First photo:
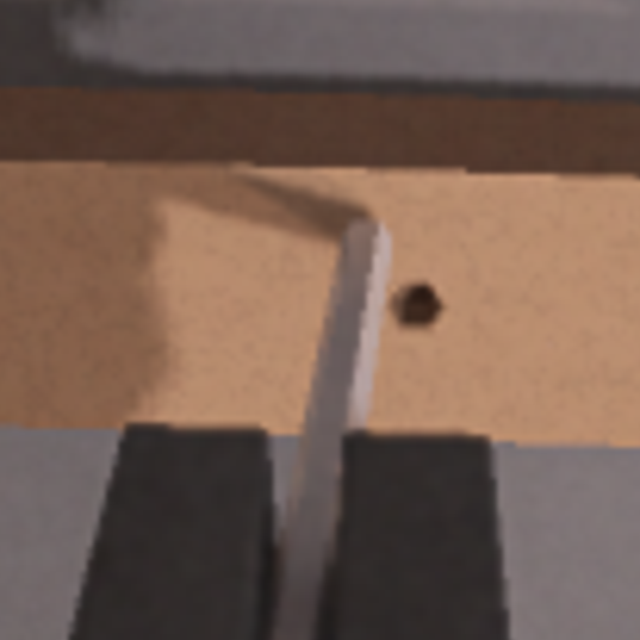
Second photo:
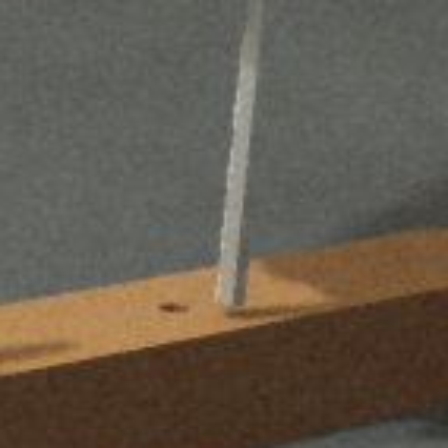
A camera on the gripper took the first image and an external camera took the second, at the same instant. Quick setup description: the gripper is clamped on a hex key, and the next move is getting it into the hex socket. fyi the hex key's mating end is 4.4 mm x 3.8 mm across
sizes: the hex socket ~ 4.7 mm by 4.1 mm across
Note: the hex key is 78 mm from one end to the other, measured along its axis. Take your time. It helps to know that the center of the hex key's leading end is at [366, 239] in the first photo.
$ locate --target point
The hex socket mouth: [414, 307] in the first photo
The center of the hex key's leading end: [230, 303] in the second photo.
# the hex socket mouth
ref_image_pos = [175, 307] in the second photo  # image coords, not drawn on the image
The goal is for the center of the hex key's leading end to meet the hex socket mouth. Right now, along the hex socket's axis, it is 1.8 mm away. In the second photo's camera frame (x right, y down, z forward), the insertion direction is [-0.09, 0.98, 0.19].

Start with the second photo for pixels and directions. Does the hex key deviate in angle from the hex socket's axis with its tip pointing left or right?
Left
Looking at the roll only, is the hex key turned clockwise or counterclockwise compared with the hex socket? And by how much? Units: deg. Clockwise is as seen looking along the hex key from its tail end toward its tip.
Can't tell exactly from this view: somewhere between 9.0 deg clockwise and 22.0 deg counterclockwise. I'd look again from closer, or from another side.
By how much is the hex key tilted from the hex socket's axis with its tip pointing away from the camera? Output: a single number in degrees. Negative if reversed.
1.9
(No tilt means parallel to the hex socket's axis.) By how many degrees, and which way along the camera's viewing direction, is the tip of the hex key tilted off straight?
1.9° away from the camera
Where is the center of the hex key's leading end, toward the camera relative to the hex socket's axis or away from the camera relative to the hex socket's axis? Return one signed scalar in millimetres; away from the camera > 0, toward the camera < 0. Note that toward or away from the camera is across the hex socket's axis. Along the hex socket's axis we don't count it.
-3.1
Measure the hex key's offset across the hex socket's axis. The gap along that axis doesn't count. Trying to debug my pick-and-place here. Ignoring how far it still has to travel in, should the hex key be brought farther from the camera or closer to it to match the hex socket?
Farther
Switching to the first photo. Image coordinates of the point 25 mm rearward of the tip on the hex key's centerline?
[345, 362]
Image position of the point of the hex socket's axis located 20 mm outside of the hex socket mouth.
[406, 419]
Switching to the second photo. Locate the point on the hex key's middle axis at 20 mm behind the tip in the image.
[244, 168]
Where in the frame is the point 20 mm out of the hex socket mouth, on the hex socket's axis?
[183, 170]
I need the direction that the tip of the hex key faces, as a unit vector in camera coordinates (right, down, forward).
[-0.14, 0.97, 0.21]
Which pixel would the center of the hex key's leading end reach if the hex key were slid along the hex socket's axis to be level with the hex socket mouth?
[229, 315]
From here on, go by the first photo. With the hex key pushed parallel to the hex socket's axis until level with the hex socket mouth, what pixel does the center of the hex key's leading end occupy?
[368, 230]
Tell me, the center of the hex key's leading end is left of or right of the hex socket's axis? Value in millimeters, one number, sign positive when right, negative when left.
-4.5
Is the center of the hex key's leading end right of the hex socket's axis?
No
